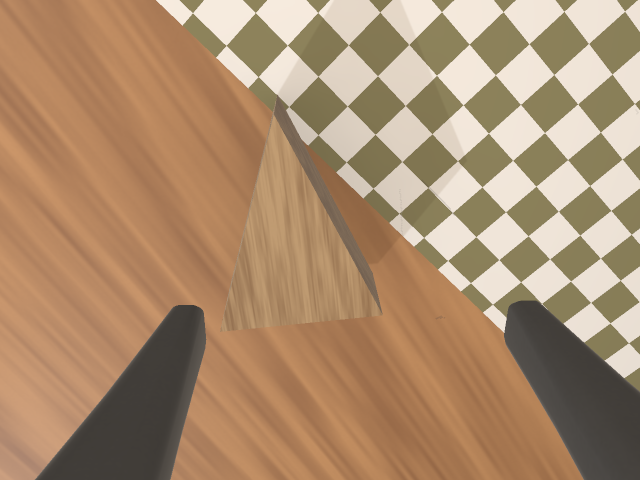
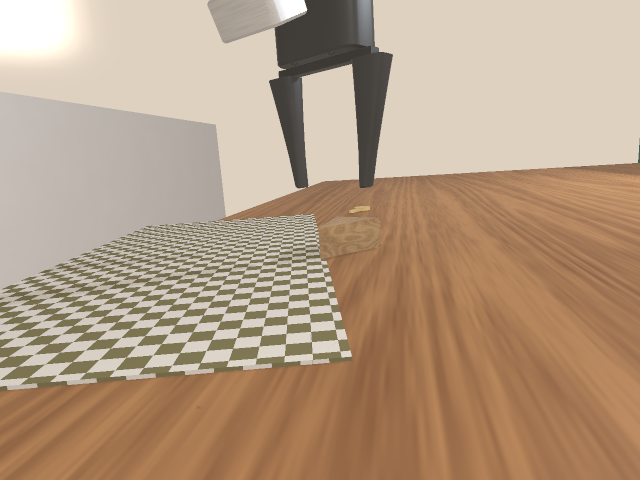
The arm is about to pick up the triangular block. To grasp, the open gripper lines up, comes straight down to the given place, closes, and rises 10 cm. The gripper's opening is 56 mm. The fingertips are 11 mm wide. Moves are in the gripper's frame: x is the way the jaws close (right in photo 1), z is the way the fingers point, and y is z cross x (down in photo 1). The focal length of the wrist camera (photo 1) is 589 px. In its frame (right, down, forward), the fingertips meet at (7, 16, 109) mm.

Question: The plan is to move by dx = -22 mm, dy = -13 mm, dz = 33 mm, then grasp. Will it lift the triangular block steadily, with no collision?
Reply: Yes.

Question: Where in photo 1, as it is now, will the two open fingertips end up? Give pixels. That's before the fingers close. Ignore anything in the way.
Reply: (124, 199) and (372, 197)

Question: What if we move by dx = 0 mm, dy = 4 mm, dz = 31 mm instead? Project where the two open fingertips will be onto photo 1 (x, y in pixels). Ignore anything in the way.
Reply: (225, 266) and (462, 263)
